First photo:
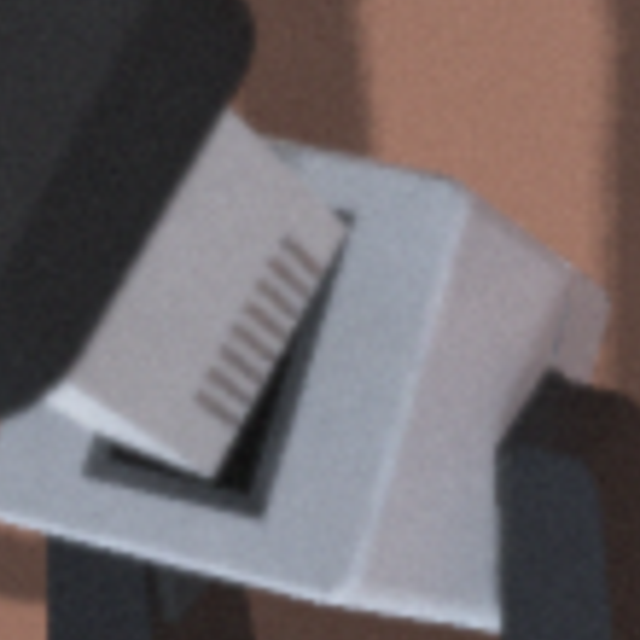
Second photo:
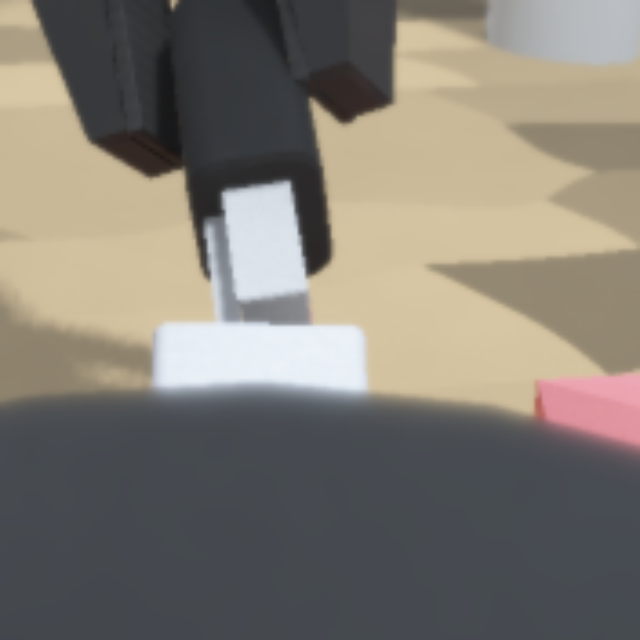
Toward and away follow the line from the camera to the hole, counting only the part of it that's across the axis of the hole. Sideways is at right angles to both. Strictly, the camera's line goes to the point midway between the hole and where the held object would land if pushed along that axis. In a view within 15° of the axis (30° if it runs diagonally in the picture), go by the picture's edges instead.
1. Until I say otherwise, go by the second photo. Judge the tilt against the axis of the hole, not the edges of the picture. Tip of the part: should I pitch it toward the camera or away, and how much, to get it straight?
Away, 10.0°
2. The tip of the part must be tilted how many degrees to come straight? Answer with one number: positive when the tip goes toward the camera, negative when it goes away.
-10.0°
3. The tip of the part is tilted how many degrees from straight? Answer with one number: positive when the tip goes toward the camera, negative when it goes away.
+10.0°
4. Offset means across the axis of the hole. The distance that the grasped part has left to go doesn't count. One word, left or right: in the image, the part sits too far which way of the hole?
right
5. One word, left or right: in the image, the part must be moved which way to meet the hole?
left
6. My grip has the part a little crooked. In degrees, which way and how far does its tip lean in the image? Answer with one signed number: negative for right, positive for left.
-5.7°
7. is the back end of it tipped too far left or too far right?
left
